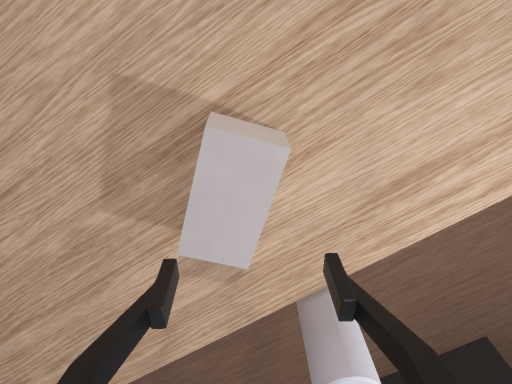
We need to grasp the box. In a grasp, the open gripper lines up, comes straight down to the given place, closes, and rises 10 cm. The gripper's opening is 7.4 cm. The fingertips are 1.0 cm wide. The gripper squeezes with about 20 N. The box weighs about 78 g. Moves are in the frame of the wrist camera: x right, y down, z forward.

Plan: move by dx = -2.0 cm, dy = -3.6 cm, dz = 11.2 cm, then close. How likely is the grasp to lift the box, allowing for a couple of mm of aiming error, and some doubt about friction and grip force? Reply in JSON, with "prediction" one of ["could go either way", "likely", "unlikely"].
{"prediction": "likely"}
